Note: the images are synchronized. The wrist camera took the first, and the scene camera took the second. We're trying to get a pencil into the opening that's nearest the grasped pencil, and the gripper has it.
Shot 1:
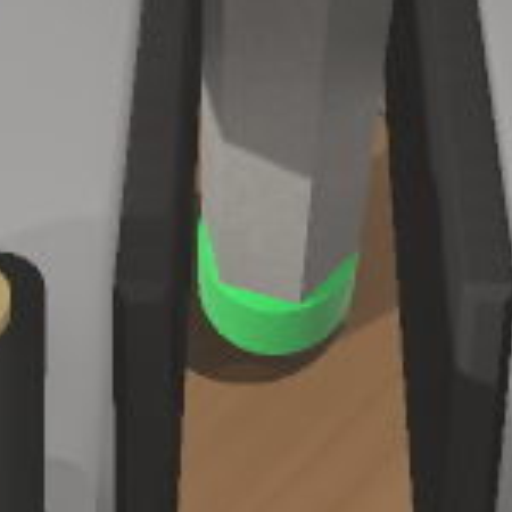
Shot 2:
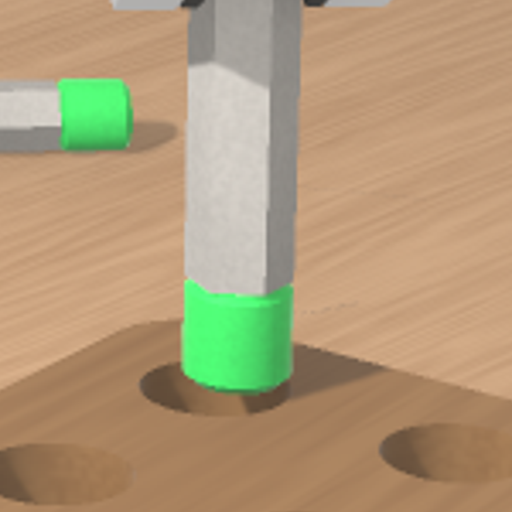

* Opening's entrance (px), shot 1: [248, 279]
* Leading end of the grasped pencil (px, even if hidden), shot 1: [276, 285]
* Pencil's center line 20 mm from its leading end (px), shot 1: [283, 171]
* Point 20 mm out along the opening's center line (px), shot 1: [253, 166]
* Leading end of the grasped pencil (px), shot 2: [236, 378]
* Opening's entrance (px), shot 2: [215, 387]
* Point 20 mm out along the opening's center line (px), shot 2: [219, 193]
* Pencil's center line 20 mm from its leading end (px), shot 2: [241, 183]
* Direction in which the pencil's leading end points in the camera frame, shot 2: [-0.10, 0.89, 0.45]
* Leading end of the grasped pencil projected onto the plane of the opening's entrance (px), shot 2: [236, 389]
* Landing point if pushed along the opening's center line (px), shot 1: [275, 291]
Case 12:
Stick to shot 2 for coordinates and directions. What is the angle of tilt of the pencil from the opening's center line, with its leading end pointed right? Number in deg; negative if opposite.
0
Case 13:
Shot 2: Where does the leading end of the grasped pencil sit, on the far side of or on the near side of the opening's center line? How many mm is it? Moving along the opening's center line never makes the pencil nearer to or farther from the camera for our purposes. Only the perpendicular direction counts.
0.4 mm to the near side
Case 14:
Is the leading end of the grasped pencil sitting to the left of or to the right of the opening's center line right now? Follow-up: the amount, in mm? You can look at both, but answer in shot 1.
1.9 mm right
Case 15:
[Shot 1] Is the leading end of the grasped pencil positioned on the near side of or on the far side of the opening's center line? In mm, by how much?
0.8 mm to the near side
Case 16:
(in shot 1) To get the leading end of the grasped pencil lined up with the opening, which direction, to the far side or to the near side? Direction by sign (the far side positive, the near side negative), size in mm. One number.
0.8
